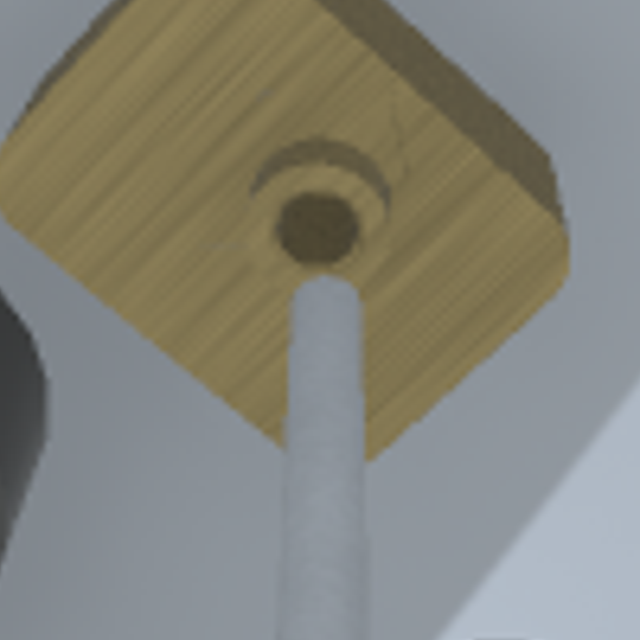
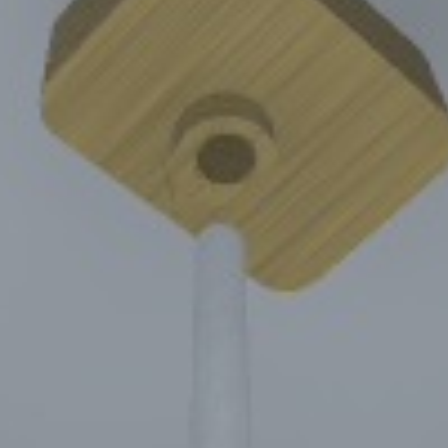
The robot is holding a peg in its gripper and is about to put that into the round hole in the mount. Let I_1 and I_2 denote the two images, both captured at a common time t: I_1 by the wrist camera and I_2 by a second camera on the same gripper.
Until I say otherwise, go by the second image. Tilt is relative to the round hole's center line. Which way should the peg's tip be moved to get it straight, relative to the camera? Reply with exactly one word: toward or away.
toward
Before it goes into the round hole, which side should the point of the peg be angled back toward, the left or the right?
It should be angled back toward the left.
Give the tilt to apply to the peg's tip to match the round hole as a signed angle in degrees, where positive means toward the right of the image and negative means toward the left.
-2°
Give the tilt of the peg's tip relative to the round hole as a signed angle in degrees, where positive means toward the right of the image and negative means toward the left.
+2°
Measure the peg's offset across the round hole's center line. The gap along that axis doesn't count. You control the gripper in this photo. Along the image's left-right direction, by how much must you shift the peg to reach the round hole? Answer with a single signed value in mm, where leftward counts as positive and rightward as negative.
-1 mm
